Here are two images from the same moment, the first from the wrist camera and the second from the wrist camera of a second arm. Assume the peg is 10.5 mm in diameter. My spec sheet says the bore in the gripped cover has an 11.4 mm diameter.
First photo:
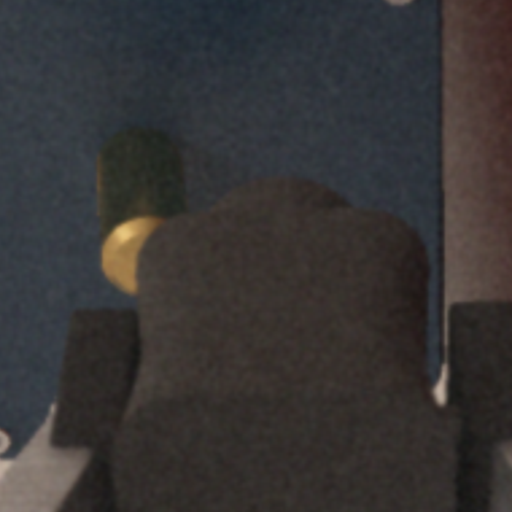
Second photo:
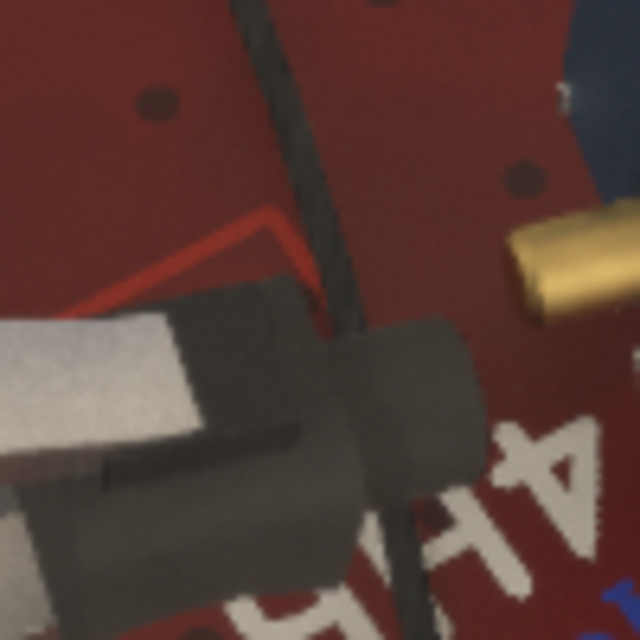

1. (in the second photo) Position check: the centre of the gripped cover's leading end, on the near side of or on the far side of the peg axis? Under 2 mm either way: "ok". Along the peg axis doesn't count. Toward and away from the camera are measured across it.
Far side
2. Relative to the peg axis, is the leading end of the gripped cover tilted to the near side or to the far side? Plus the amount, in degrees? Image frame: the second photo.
Far side, 6 degrees
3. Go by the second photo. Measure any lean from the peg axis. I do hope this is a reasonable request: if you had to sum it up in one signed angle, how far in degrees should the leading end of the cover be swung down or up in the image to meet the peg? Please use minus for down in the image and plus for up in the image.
+2°
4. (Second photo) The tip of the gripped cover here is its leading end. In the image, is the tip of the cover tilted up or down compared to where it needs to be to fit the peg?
down
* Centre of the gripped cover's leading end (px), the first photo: (282, 250)
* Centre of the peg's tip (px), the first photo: (149, 263)
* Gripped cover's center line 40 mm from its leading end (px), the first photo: (284, 484)
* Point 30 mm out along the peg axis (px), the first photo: (166, 427)
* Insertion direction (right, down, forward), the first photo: [-0.09, -0.55, 0.83]
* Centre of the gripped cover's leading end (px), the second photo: (456, 400)
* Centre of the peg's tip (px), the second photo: (515, 282)
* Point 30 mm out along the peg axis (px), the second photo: (233, 357)
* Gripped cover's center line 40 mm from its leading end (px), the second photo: (96, 484)
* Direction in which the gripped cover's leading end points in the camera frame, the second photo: [0.95, -0.25, 0.21]
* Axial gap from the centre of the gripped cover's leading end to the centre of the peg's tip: 7 mm
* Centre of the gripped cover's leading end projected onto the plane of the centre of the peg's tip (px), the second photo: (515, 384)
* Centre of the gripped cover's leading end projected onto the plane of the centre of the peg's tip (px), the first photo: (275, 218)
